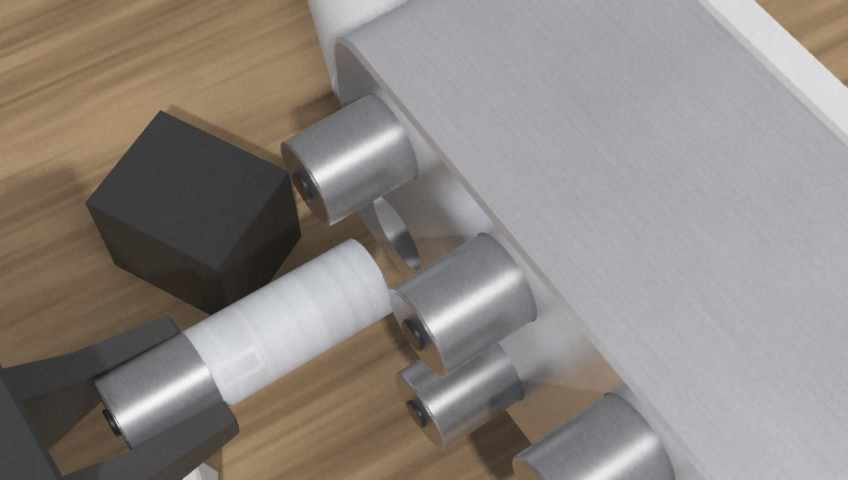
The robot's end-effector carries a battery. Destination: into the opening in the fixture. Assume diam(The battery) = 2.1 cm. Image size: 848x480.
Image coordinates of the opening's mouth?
[396, 232]
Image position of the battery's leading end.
[371, 275]
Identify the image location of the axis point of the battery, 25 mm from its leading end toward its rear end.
[283, 325]
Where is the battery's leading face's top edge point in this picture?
[350, 238]
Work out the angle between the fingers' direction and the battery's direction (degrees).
3 degrees
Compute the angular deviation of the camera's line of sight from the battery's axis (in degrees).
75 degrees
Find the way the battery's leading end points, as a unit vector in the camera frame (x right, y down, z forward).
[0.83, -0.47, 0.31]
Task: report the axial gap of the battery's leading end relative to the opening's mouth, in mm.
12.2 mm
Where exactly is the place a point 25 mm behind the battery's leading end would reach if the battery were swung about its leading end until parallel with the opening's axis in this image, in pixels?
[284, 327]
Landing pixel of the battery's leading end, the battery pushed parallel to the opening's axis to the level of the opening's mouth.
[412, 250]
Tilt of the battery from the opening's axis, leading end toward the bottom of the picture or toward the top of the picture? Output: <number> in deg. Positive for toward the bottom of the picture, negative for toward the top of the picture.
1
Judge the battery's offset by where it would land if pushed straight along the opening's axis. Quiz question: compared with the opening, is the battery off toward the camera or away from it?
Toward it
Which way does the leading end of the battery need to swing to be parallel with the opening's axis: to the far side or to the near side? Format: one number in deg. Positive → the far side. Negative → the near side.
-2
